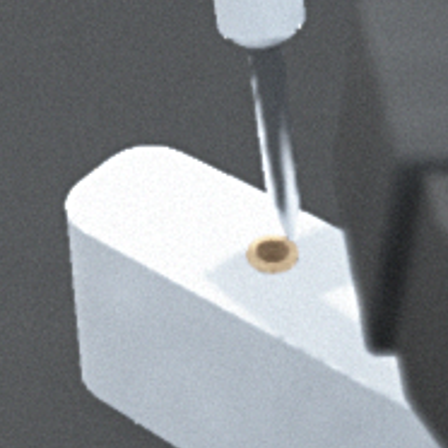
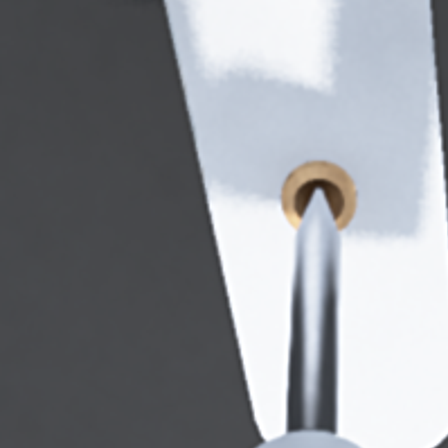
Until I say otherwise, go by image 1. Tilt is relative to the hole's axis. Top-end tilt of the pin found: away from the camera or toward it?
The top end is tilted 8.6° away from the camera.
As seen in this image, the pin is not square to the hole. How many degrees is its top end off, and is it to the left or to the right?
8.0 degrees, to the left
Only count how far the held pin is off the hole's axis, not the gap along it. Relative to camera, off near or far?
Near
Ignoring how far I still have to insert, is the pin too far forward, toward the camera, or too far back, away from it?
It's too far forward.
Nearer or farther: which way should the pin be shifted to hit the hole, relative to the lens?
Farther
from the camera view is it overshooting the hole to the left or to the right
to the right
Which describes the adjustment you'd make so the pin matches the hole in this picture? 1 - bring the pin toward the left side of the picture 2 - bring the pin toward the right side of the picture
1
